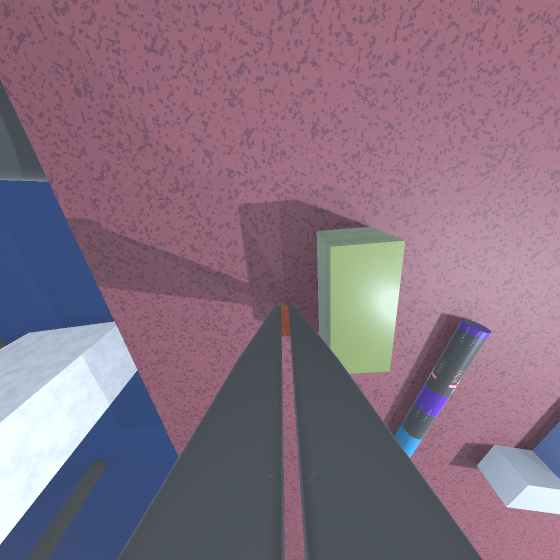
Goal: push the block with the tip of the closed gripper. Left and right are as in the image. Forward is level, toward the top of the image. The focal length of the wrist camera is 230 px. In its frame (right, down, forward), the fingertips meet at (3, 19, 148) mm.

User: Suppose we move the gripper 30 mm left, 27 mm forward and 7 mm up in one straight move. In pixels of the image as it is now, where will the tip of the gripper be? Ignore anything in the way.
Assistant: (232, 274)

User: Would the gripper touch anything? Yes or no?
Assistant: No
